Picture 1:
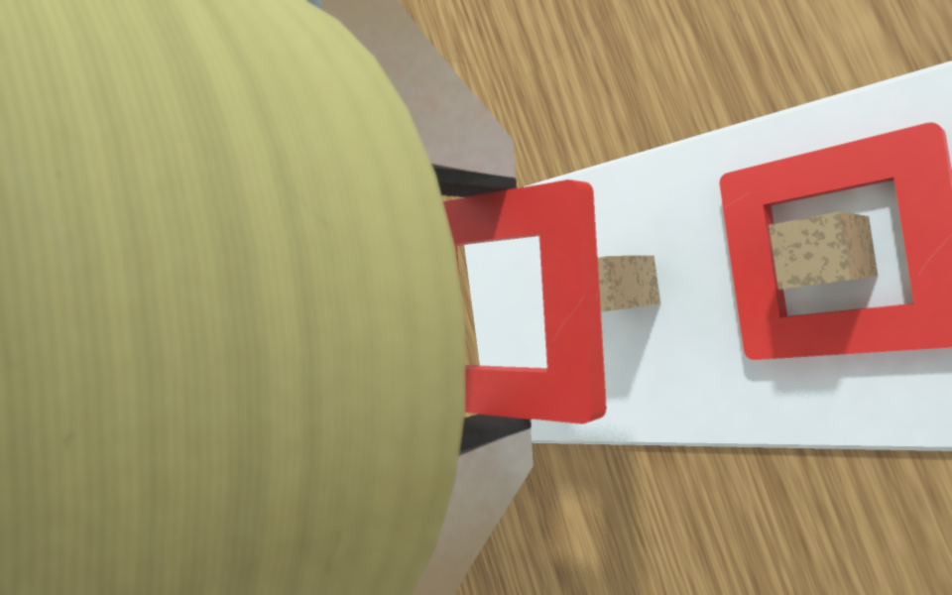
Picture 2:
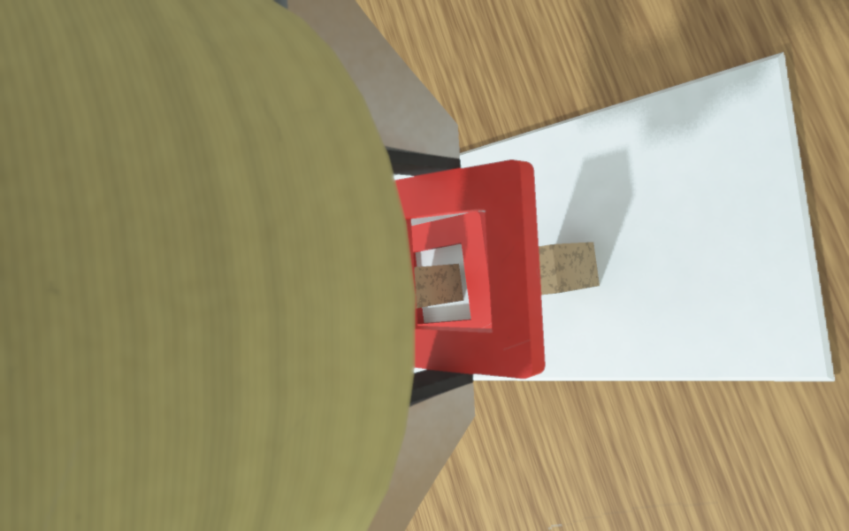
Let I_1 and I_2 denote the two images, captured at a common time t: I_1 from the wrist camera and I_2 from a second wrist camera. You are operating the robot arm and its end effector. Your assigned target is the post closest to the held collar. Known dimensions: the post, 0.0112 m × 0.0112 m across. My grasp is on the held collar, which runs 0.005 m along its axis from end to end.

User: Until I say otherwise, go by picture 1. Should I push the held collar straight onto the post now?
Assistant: Not yet. Roll the held collar 5° counterclockwise, as seen from its tail end. Then push it straight on.

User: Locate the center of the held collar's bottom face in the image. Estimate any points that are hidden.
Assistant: [507, 303]

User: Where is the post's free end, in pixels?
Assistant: [587, 286]

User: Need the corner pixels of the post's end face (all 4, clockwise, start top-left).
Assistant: [561, 264], [606, 255], [614, 310], [568, 316]

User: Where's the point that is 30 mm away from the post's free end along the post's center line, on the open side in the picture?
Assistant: [495, 293]

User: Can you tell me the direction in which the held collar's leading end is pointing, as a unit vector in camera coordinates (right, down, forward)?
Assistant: [0.66, -0.05, 0.75]

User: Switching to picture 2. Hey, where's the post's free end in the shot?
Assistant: [533, 271]

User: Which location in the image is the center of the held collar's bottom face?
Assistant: [456, 270]

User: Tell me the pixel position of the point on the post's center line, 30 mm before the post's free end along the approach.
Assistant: [453, 280]

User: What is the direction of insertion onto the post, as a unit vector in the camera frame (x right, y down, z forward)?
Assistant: [0.66, -0.05, 0.75]

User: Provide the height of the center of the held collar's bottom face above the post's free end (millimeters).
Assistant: 27.9

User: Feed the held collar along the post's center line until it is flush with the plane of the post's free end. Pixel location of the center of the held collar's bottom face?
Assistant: [530, 263]

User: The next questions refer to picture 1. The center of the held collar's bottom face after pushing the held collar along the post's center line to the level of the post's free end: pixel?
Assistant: [590, 295]

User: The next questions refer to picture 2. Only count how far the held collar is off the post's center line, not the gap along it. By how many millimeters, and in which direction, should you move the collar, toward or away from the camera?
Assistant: 0.7 mm toward the camera

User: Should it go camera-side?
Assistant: Yes.
